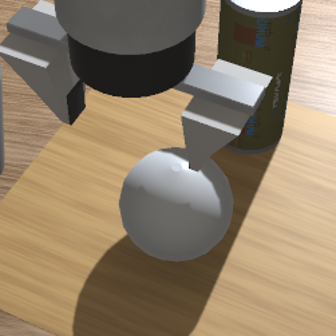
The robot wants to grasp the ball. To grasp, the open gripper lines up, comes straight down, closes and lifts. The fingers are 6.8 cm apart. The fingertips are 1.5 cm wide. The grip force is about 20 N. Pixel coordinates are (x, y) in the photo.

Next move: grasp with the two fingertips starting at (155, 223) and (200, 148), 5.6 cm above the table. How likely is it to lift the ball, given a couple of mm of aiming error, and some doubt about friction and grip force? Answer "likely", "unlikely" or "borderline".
borderline
